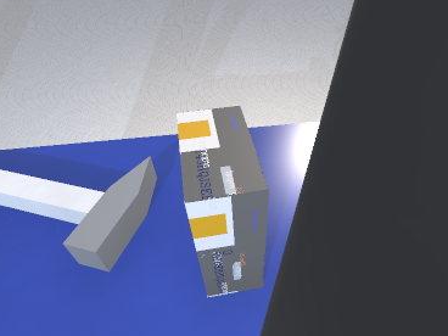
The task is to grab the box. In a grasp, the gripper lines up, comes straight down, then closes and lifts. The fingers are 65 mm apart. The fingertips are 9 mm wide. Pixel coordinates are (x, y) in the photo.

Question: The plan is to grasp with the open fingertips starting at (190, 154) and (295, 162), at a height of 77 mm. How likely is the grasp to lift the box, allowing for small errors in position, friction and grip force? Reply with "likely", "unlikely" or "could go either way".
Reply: unlikely
